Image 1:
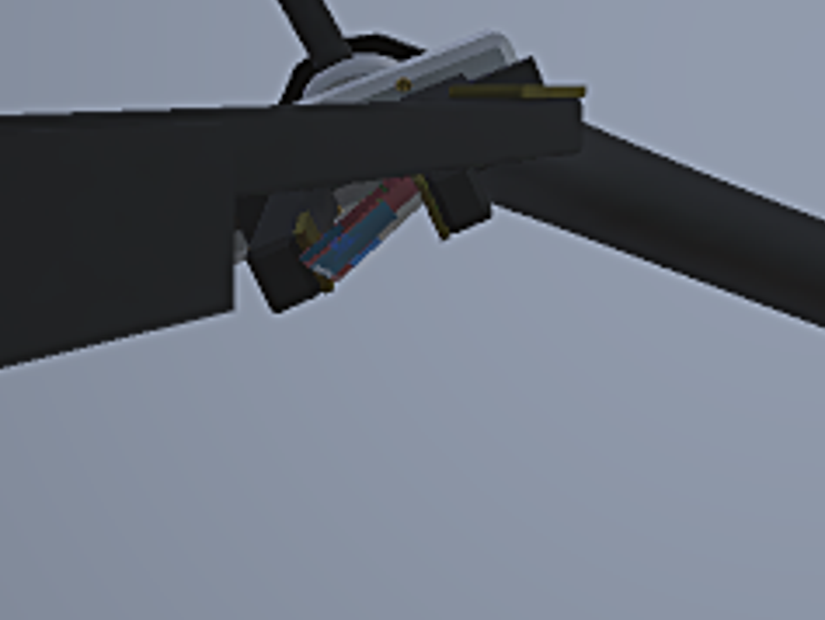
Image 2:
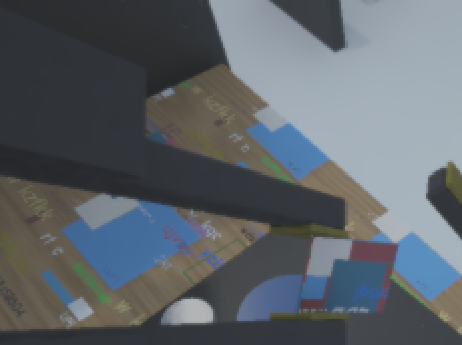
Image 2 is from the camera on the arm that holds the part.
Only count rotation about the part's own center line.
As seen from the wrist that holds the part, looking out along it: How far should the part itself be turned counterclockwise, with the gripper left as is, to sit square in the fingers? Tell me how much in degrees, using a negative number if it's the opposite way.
+21

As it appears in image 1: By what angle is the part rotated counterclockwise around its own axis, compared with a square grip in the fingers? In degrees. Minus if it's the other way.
+21

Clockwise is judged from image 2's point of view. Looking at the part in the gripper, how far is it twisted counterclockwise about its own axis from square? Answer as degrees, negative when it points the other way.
-21

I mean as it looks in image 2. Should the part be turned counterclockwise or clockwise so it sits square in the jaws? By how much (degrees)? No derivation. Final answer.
21° counterclockwise
